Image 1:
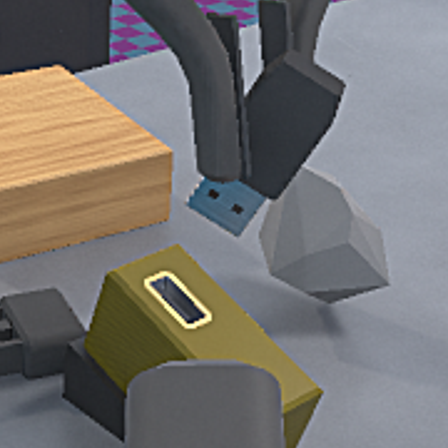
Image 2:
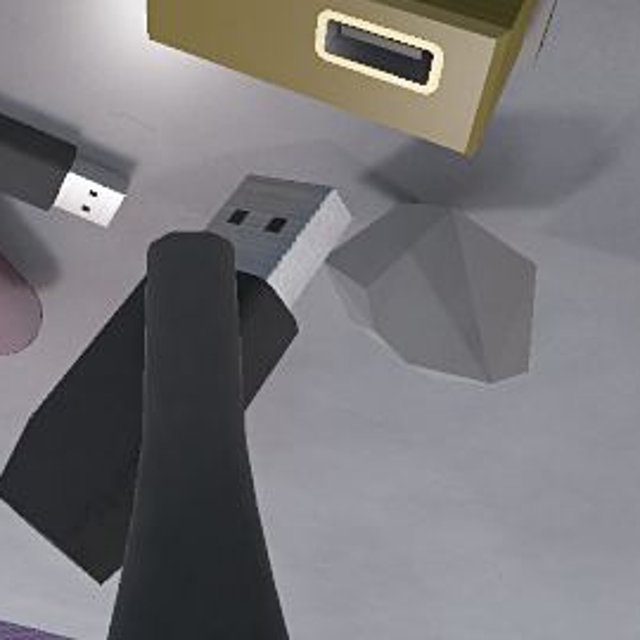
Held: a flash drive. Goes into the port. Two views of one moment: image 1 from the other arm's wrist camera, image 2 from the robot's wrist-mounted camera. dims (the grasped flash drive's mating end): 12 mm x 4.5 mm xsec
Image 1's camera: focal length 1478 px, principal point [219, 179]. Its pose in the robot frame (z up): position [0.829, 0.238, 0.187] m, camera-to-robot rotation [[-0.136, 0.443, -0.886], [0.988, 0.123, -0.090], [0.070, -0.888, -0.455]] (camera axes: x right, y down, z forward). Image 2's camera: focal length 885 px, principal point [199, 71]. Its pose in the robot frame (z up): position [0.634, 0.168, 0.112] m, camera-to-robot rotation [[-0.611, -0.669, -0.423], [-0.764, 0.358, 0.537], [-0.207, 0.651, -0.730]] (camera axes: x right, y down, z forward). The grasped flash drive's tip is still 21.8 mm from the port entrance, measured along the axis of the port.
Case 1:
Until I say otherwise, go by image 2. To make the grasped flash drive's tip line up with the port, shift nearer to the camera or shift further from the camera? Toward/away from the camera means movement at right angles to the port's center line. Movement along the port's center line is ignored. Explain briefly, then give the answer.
Image 2: tip at [299, 194], port at [377, 51]
Image 1: tip at [214, 215], port at [177, 299]
Let g be the gap along the axis, d the offset away from image 2's camera, and s the offset to the right in image 2
s ≈ 1.0 mm
In image 2 it looks 16.0 mm out along the axis: 0.67 g + 0.75 d - 0.01 s = 16.0
In image 1 it looks 1.0 mm across the axis (right is positive): 0.79 d - 0.61 s = 1.0
Solving: g = 21.6 mm, d = 2.0 mm
Answer: nearer
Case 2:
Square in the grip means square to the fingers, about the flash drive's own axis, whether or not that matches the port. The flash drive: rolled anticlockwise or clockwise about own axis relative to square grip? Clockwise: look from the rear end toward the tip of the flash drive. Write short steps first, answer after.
Across its tip, its midline runs from [289, 178] to [309, 209]
Square in the fingers, that would run from [298, 181] to [299, 206]
So it's rolled about 31° anticlockwise
Answer: anticlockwise
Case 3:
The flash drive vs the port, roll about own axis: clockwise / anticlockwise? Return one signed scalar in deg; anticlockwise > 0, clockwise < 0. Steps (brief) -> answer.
Across its tip, its midline runs from [289, 178] to [309, 209]
Matched to the port, that would run from [299, 182] to [299, 206]
So it's rolled about 31° anticlockwise
Answer: 31
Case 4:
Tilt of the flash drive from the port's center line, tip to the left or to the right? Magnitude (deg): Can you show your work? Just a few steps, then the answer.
Tip at [299, 194]
30 mm back along its center line: [106, 453]
If it were straight, that would be at [139, 454]
The difference has a component of 29.4 px to the left
At about 12.6 px/mm, that's 29.4 / 12.6 = 2.3 mm
Its rear end leans asin(2.3 / 30) = 4° that way, so its tip points to the right
Answer: 4° right
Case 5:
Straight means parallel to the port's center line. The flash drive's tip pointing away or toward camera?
toward
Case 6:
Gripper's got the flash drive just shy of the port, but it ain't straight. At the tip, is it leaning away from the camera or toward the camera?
Toward
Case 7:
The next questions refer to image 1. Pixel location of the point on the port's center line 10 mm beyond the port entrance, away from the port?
[190, 264]
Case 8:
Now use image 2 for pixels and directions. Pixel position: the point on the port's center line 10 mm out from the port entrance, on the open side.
[343, 105]
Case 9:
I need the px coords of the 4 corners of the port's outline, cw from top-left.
[327, 17], [435, 51], [427, 86], [323, 51]
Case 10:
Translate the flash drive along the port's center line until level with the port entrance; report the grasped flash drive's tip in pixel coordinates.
[377, 67]
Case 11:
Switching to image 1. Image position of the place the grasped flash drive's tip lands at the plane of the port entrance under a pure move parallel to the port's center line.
[184, 295]
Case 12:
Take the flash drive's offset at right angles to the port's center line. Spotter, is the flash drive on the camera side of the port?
No
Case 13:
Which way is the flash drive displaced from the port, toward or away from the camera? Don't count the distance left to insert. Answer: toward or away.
away
